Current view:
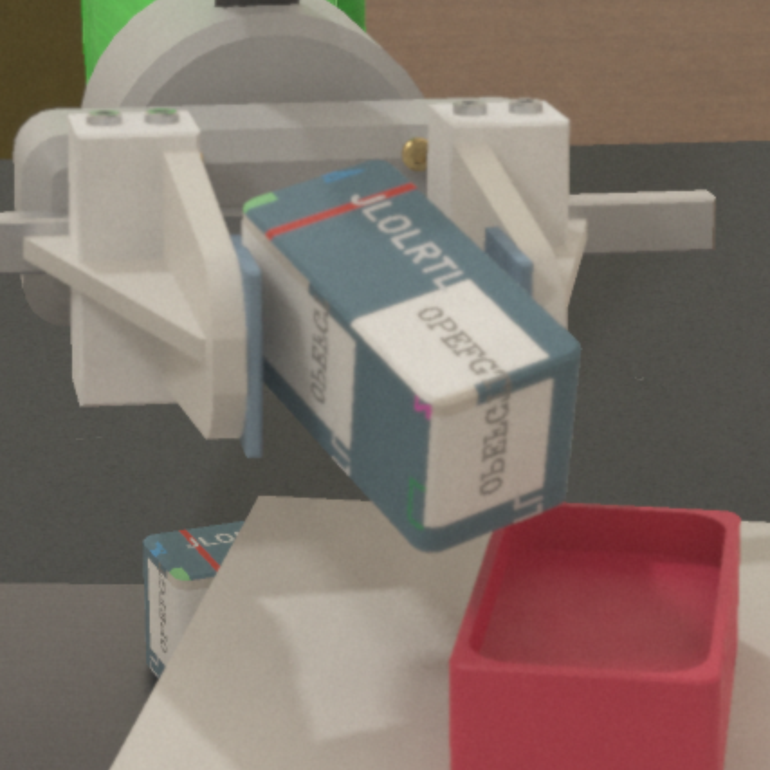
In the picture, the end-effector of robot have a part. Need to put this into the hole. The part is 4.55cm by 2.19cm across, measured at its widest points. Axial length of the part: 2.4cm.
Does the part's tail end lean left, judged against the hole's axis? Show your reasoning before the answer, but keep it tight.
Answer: Bottom at (398, 424)
20 mm back along its center line: (406, 298)
If it were straight, that would be at (397, 271)
The difference has a component of 10.3 px right
At about 8.17 px/mm, that's 10.3 / 8.17 = 1.3 mm
Its tail end leans asin(1.3 / 20) = 4° that way, so its bottom points left
=> No
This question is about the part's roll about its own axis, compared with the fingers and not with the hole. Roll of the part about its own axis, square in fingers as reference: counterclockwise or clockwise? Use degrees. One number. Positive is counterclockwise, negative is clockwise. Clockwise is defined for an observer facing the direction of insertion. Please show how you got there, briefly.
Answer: Across its bottom, its midline runs from (327, 450) to (467, 399)
Square in the fingers, that would run from (316, 429) to (480, 419)
So it's rolled about 23° counterclockwise
=> +23
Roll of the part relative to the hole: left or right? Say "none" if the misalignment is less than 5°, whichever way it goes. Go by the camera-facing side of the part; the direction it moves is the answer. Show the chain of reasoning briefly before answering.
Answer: Across its bottom, its midline runs from (327, 450) to (467, 399)
Matched to the hole, that would run from (317, 413) to (480, 436)
So it's rolled about 41° right
=> Right
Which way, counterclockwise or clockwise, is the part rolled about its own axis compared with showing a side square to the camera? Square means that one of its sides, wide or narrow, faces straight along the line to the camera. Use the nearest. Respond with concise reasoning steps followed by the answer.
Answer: Across its bottom, its midline runs from (327, 450) to (467, 399)
Square to the camera, that would run from (315, 419) to (481, 429)
So it's rolled about 35° counterclockwise
=> Counterclockwise
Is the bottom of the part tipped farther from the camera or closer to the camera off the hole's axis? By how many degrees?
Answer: 21° farther
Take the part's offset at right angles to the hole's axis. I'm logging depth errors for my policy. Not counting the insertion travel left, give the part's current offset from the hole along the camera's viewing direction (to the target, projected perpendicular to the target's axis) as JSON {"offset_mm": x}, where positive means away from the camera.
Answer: {"offset_mm": 2.0}
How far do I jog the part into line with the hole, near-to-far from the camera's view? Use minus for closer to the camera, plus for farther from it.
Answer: -2.0 mm
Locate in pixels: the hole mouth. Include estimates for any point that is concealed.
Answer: (602, 583)
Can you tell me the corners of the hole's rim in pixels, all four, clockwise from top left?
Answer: (512, 503), (728, 514), (706, 675), (462, 660)
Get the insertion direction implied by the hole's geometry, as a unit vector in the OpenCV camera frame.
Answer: [0.02, 0.97, 0.25]
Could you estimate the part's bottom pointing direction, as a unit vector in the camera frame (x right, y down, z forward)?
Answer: [-0.02, 0.82, 0.57]
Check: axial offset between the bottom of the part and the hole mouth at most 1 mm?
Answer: No
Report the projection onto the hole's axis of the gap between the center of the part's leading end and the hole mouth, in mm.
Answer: 20.0
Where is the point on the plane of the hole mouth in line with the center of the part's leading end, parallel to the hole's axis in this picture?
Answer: (399, 574)
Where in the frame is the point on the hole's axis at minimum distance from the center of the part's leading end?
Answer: (604, 432)
